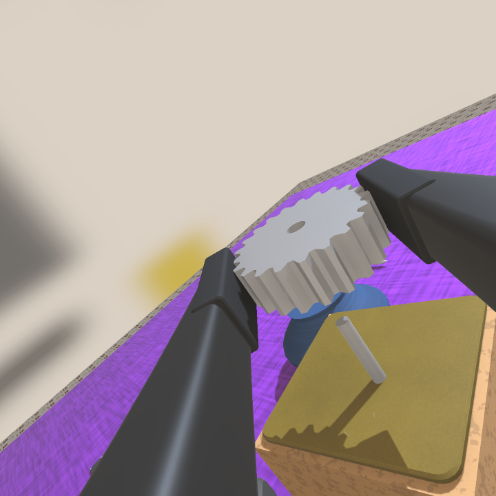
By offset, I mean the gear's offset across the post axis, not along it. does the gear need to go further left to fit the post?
yes
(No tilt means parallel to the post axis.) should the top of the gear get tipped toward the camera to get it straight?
no
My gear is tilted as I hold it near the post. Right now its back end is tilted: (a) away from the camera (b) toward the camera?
b
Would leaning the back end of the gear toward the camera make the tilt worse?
Yes
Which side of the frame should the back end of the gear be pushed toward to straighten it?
Left
